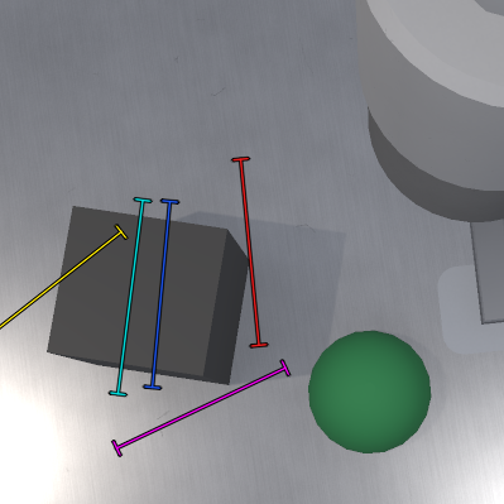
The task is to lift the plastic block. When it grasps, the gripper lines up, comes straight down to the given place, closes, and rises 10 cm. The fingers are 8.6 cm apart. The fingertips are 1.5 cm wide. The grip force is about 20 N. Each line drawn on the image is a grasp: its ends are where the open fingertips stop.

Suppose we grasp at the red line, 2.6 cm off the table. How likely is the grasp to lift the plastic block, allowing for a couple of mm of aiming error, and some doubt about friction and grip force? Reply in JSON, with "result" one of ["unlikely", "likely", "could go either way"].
{"result": "unlikely"}
